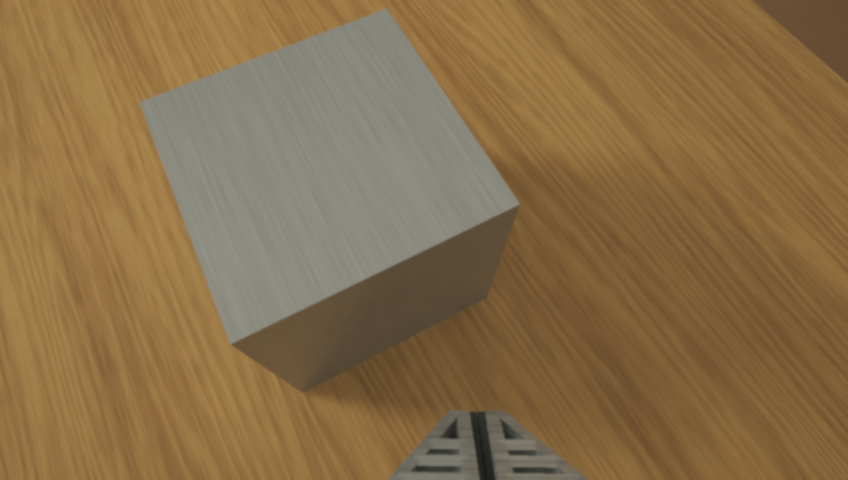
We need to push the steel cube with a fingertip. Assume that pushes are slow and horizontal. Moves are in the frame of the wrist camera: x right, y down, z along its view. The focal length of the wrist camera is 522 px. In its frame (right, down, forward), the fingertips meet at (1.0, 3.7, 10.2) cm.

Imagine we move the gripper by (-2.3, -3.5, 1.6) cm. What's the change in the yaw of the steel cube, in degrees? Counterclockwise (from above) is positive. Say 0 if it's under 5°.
0
